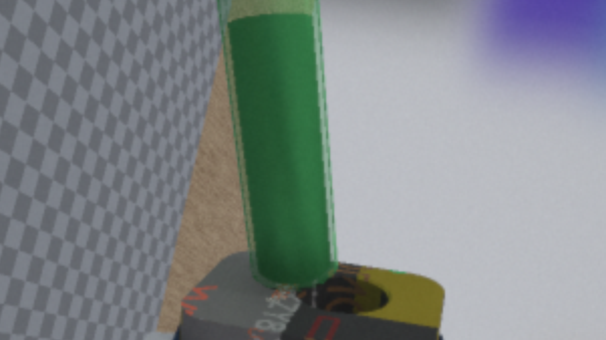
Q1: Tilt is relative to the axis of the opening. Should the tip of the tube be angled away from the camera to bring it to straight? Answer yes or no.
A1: no
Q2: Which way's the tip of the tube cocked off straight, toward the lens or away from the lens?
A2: Away
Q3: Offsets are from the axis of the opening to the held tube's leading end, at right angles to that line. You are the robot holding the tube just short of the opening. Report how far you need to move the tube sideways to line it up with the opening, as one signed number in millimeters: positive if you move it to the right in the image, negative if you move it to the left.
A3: +9.9 mm
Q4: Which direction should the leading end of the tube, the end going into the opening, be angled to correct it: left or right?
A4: left
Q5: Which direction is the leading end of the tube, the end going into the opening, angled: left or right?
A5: right
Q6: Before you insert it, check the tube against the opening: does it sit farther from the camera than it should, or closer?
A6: Farther
